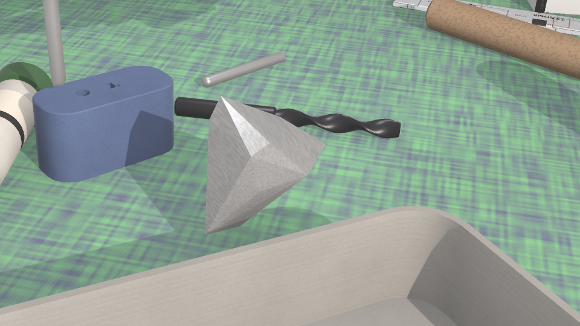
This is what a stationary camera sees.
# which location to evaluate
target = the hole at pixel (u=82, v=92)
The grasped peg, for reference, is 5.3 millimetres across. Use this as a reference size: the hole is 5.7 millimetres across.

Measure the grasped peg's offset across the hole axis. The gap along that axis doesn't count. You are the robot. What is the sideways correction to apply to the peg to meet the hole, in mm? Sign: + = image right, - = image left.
+8.2 mm
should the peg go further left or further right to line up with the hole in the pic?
further right
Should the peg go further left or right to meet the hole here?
right
